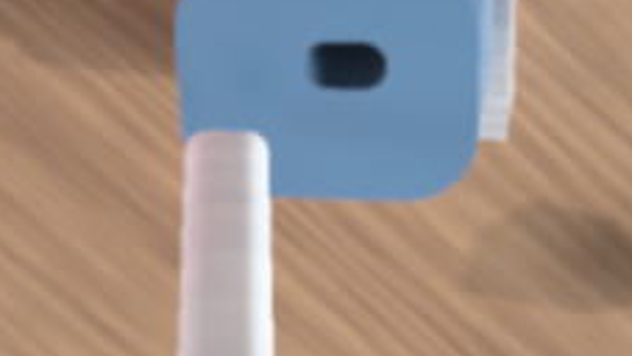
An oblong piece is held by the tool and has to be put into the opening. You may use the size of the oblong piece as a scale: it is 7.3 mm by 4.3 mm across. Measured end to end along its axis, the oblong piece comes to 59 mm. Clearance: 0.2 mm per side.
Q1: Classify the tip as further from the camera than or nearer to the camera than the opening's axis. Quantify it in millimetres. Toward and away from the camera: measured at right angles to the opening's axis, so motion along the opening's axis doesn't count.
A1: 8.7 mm further

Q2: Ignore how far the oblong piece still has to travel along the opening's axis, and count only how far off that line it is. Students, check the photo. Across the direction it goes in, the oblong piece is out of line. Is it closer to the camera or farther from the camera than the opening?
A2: Farther

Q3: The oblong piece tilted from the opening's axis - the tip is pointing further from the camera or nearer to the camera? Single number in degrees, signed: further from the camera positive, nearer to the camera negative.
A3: -7

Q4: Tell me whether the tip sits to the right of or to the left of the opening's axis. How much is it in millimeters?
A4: 7.1 mm left

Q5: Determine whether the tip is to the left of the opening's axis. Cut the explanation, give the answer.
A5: Yes

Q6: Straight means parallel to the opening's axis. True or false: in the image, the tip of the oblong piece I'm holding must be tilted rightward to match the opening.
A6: True

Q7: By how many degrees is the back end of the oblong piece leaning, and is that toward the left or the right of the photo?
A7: 13°, toward the right.
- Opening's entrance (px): (345, 65)
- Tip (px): (226, 151)
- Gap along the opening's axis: 8.0 mm
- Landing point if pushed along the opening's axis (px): (241, 117)
